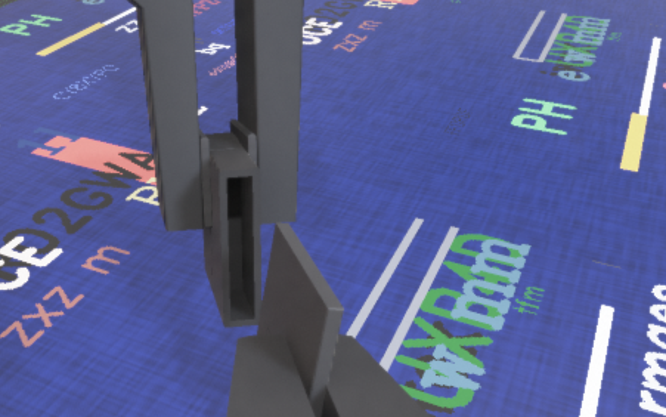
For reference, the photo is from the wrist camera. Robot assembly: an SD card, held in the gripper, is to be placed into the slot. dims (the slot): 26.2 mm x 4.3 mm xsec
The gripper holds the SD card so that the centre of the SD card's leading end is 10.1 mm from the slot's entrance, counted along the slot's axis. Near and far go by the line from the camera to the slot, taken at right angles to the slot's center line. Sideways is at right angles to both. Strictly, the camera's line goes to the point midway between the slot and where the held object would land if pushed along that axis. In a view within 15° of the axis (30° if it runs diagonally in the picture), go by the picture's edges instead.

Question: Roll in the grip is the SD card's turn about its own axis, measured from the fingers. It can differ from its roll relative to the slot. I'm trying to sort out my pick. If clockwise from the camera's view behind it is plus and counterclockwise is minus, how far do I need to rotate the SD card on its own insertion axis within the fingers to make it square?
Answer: -7°

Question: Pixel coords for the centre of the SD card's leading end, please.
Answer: [269, 292]

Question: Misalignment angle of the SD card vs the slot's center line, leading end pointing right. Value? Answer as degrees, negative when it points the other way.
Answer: 0

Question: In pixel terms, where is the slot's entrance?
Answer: [241, 250]

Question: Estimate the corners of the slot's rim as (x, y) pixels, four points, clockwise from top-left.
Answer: [226, 177], [252, 175], [254, 318], [230, 321]

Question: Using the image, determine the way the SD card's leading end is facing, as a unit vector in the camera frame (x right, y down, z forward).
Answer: [-0.06, -0.35, 0.93]

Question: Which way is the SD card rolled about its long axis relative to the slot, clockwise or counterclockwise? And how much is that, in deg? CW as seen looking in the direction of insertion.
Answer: 10° clockwise

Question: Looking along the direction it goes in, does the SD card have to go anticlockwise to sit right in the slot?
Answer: Yes

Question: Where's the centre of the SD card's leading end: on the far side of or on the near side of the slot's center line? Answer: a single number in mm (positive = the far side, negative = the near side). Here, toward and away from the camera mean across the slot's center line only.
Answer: +4

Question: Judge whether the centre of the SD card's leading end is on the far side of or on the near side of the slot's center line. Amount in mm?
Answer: 4 mm to the far side

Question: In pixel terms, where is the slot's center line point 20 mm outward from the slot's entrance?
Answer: [263, 298]

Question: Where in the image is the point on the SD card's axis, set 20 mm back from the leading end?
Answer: [297, 350]

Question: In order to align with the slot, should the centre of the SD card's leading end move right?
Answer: no

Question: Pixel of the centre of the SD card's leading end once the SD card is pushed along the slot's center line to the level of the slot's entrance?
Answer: [258, 269]
